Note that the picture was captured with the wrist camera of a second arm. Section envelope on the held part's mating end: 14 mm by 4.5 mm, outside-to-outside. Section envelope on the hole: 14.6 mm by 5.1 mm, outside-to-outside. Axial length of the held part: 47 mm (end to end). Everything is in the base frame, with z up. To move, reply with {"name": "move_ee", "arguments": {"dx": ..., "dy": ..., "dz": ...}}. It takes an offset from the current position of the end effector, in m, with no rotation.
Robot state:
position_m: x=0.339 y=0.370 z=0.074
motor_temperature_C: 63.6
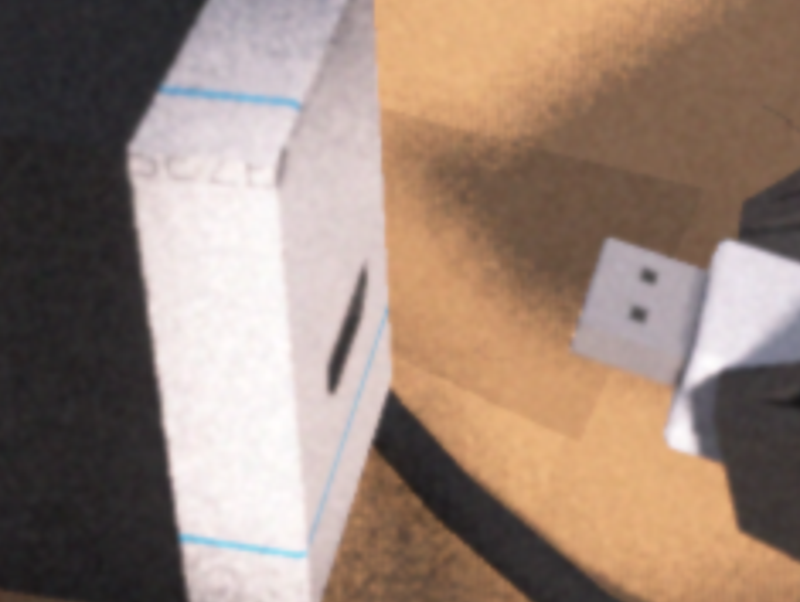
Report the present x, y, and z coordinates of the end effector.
x=0.339 y=0.370 z=0.074
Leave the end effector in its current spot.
{"name": "move_ee", "arguments": {"dx": 0.000, "dy": 0.000, "dz": 0.000}}
